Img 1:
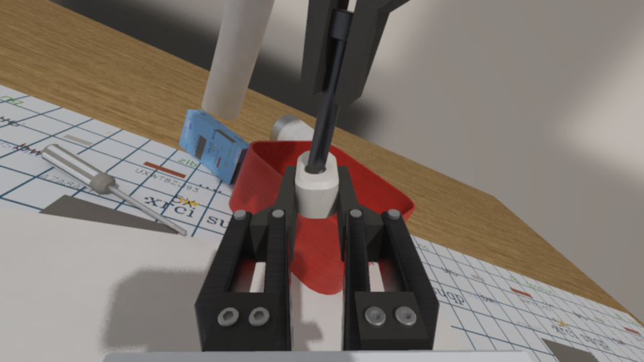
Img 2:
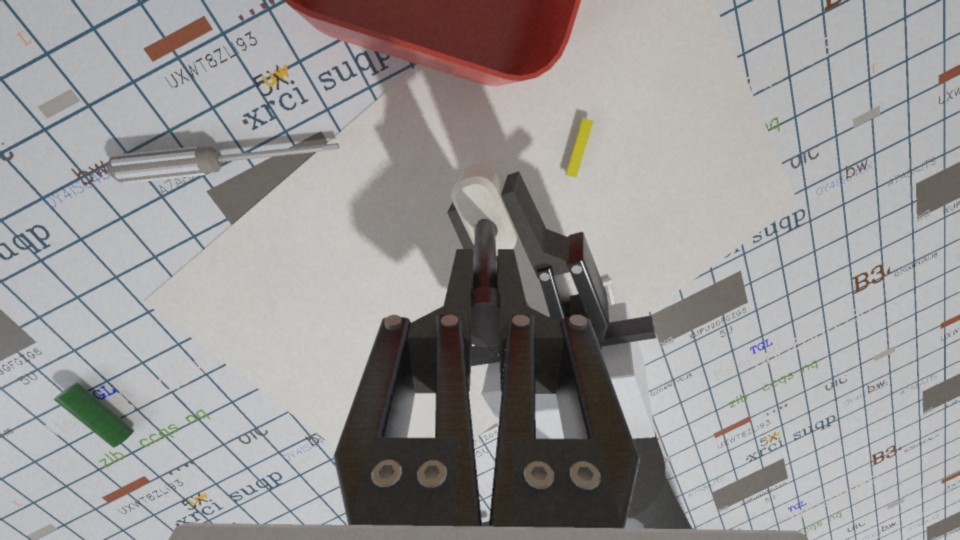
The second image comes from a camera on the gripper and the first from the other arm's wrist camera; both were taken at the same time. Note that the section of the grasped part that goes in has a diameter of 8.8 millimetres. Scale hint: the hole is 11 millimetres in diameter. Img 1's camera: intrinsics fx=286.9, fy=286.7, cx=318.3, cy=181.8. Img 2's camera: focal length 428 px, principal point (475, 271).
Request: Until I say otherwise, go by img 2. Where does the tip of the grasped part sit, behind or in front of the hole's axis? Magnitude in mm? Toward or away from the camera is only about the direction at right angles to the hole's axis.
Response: in front, 1 mm
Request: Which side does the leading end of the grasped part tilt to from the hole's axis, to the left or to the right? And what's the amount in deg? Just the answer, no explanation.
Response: left, 10°
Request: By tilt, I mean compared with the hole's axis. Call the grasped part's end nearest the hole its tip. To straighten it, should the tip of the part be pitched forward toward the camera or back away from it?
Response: The tip should be pitched forward toward the camera.
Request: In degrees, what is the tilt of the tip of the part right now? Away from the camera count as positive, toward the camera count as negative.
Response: +6°
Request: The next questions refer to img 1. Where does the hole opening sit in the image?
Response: (315, 168)
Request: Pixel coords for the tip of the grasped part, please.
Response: (316, 165)
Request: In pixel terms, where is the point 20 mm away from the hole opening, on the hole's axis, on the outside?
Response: (314, 129)
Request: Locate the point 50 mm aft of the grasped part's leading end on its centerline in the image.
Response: (340, 57)
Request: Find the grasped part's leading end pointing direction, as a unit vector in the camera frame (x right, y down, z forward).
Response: [-0.19, 0.82, 0.54]
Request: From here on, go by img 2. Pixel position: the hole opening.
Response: (485, 230)
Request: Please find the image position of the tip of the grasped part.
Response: (485, 228)
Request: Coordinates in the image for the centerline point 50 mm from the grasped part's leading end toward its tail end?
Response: (485, 296)
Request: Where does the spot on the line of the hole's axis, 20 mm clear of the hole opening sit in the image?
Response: (475, 254)
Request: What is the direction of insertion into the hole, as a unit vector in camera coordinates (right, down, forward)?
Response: [0.21, -0.56, 0.80]
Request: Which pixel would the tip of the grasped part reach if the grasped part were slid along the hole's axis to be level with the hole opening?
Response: (485, 227)
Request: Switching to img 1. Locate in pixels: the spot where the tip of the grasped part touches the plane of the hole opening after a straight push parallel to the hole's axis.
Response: (316, 167)
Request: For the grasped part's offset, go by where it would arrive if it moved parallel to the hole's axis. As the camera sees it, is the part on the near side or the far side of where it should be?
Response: the far side
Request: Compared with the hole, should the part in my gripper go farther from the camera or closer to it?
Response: It should go closer to the camera.
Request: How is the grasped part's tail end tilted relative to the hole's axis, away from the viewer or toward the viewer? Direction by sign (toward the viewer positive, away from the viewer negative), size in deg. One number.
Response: 3
